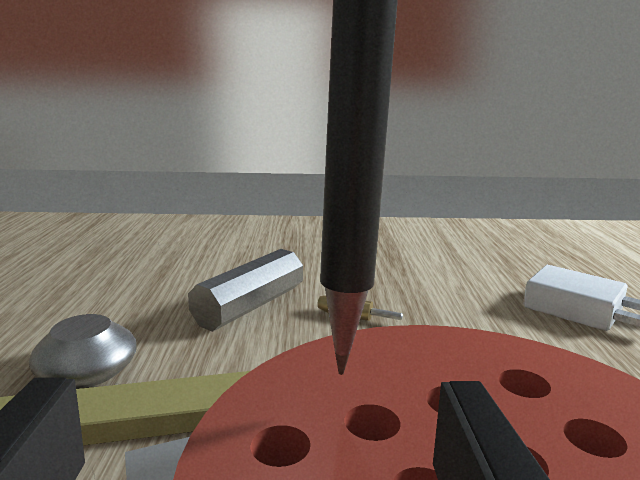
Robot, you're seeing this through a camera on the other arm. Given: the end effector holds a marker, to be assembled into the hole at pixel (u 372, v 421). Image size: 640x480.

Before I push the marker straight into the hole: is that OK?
No. Move the marker 9.0 mm right and 6.5 mm to the near side. Then slide it straight in.
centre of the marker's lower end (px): [341, 373]
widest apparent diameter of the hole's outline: 56 px
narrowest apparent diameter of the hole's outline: 36 px
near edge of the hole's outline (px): [372, 440]
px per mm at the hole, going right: 3.8
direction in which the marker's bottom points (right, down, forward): [-0.04, 0.95, 0.32]
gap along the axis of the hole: 10.0 mm
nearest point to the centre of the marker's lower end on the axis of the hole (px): [374, 389]
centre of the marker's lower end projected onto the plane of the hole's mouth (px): [340, 404]
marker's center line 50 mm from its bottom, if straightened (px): [347, 194]
